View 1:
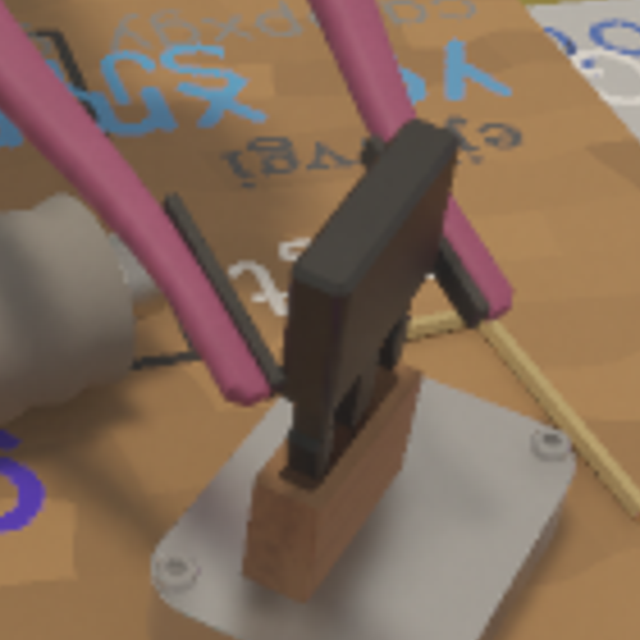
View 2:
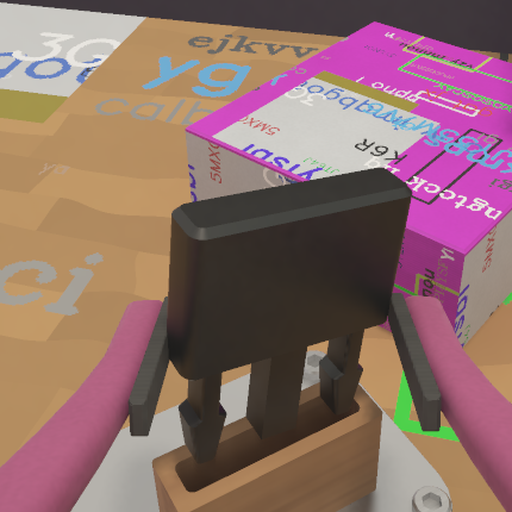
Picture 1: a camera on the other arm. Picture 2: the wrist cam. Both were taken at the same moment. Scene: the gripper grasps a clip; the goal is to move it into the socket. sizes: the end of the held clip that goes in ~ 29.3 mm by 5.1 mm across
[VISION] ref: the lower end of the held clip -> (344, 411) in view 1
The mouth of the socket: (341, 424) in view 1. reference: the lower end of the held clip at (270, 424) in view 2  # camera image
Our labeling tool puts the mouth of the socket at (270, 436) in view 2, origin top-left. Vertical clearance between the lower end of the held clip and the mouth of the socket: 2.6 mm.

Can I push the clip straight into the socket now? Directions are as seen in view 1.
Not yet. Tilt the clip's top 9° to the far side, pivoting on its leading end. Then push it straight in.
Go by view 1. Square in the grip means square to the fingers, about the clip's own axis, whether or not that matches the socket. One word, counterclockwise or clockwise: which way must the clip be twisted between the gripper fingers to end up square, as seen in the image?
clockwise
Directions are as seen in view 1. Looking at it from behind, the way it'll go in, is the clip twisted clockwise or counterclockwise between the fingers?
counterclockwise
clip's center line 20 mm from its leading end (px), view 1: (360, 312)
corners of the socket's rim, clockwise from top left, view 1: (367, 360), (403, 374), (314, 493), (275, 477)
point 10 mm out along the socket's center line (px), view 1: (351, 370)
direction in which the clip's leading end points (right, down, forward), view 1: [0.01, 0.58, 0.81]
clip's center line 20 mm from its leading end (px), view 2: (283, 319)
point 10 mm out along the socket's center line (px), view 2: (269, 391)
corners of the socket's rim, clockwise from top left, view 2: (172, 465), (342, 385), (362, 409), (189, 495)
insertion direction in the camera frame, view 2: [0.00, 0.83, 0.56]
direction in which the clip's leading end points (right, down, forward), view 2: [-0.11, 0.88, 0.47]
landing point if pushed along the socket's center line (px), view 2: (270, 436)
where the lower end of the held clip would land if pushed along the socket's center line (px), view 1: (342, 424)
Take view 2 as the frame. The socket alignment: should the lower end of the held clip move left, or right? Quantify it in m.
0.0000 m
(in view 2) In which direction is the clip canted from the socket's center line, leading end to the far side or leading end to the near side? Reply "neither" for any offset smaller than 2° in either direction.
near side
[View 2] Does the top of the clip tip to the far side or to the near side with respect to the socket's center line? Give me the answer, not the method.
far side
